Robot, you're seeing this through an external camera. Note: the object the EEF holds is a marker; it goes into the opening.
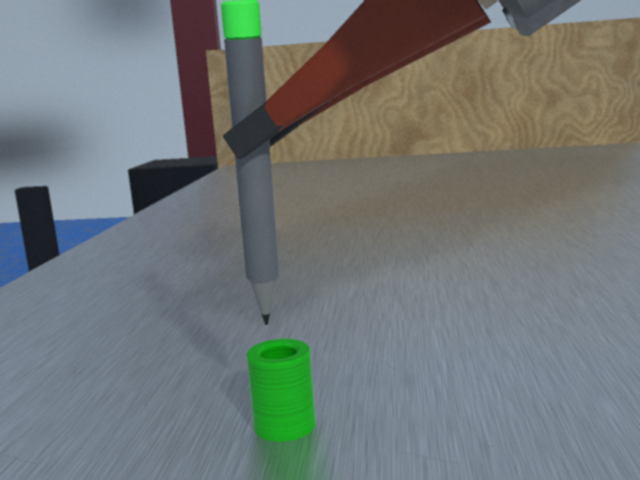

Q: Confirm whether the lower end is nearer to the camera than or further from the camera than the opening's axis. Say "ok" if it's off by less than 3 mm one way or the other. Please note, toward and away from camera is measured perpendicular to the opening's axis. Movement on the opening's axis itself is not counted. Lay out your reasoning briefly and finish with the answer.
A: Lower end at (266, 324), opening at (278, 350)
Gap along the axis ≈ 11.3 mm
Pushed straight in, it lands at (268, 349)
Its miss has a component of 1.5 px further from the camera
Scale that way ≈ 0.93 px/mm
Offset = 1.5 / 0.93 = 1.6 mm
Answer: ok
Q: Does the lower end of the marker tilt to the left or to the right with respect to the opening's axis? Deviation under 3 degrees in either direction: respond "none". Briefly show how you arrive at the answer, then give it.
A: Lower end at (266, 324)
50 mm back along its center line: (257, 210)
If it were straight, that would be at (255, 206)
The difference has a component of 1.3 px to the right
At about 2.55 px/mm, that's 1.3 / 2.55 = 0.5 mm
Its upper end leans asin(0.5 / 50) = 1° that way, so its lower end points to the left
Answer: none
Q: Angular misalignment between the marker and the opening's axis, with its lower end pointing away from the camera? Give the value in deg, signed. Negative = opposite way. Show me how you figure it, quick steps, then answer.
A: If it were straight, the marker would be seen about 70° from end-on
It's seen about 62° from end-on
Its upper end leans 70 - 62 = 8° nearer to the camera, so its lower end points further from the camera
Answer: 8
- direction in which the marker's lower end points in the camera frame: [0.04, 0.93, 0.36]
